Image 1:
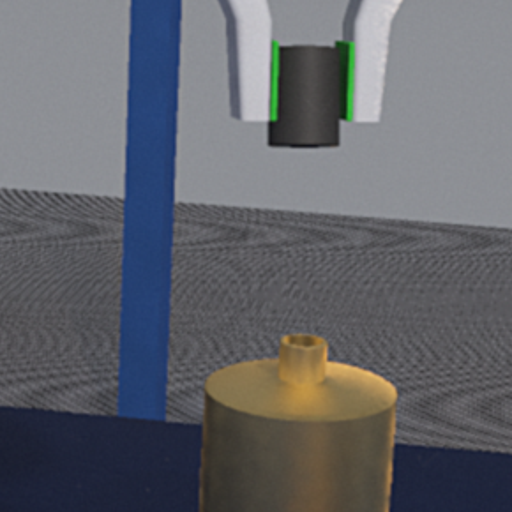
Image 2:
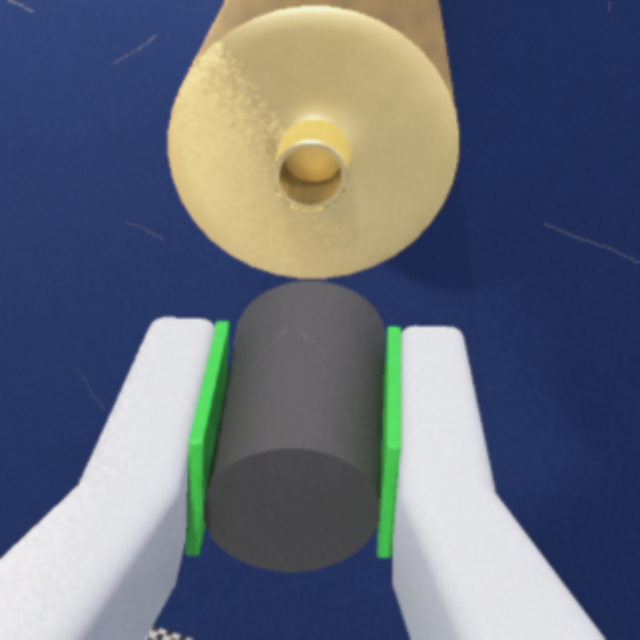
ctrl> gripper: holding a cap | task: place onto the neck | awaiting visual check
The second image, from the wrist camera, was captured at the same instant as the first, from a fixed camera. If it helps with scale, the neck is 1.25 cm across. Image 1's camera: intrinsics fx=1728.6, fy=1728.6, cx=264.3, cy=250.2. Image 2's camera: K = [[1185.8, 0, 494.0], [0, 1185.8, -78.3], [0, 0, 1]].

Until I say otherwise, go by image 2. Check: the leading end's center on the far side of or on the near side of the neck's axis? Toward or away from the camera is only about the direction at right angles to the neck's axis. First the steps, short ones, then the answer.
Image 2: leading end at (311, 337), neck at (310, 176)
Image 1: leading end at (303, 146), neck at (303, 340)
Let g be the gap along the axis, d the offset away from image 2's camera, and s the offset to the right in image 2
s ≈ 3.3 mm
In image 2 it looks 19.1 mm out along the axis: 0.4 g + 0.92 d - 0.02 s = 19.1
In image 1 it looks 49.1 mm out along the axis: 0.96 g + 0.28 d - 0.06 s = 49.1
Solving: g = 51.9 mm, d = -1.7 mm
=> Near side

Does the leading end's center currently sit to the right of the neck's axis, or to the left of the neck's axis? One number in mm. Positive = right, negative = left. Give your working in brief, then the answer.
Leading end at (311, 337), neck at (310, 176)
Gap along the axis ≈ 52.0 mm
Pushed straight on, it lands at (331, 167)
Its miss has a component of 20.0 px right
Scale that way ≈ 6.08 px/mm
Offset = 20.0 / 6.08 = 3.3 mm
=> 3.3

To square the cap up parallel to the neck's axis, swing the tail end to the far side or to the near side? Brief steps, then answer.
Leading end at (311, 337)
20 mm back along its center line: (296, 474)
If it were straight, that would be at (298, 439)
The difference has a component of 38.5 px to the far side
At about 8.38 px/mm, that's 38.5 / 8.38 = 4.6 mm
Its tail end leans asin(4.6 / 20) = 13° that way, so its leading end points to the near side
=> Near side
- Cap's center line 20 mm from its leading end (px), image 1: (303, 67)
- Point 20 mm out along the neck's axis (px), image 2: (301, 230)
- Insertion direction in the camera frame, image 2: [-0.09, -0.20, 0.98]
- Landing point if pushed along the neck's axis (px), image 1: (292, 342)

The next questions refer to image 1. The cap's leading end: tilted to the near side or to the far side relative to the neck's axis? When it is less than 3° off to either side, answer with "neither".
Near side

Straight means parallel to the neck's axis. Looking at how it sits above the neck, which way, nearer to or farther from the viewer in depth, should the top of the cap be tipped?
Toward the viewer
